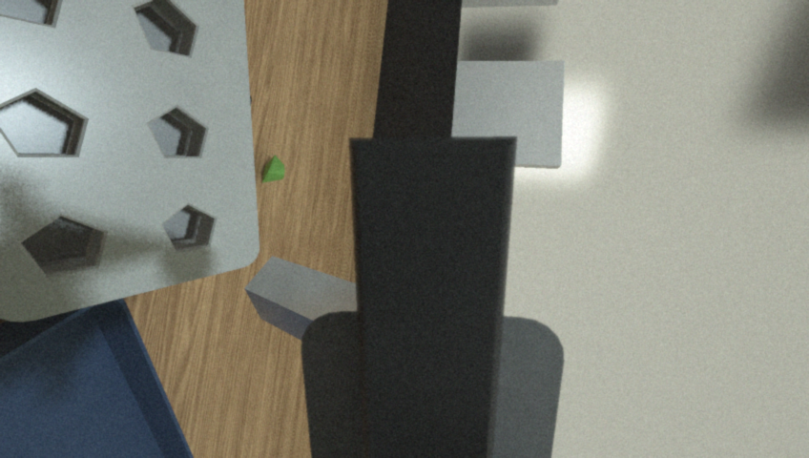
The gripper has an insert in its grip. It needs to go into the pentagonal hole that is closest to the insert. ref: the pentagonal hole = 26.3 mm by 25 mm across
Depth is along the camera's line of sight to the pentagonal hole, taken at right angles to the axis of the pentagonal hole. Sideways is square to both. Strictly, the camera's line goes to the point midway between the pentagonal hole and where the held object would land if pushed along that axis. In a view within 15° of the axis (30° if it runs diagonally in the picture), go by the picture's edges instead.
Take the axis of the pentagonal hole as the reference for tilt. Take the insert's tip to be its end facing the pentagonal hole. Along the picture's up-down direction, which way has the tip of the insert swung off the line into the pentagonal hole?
Downward
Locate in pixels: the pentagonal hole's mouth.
x=191, y=229
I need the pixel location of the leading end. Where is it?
x=275, y=286
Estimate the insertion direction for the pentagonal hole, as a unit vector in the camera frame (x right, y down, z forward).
[-0.79, -0.17, 0.58]
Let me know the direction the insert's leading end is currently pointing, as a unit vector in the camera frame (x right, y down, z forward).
[-0.81, -0.14, 0.57]
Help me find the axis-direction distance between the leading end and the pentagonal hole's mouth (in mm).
85.7 mm
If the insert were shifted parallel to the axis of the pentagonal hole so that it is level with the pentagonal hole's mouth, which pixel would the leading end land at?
x=189, y=245
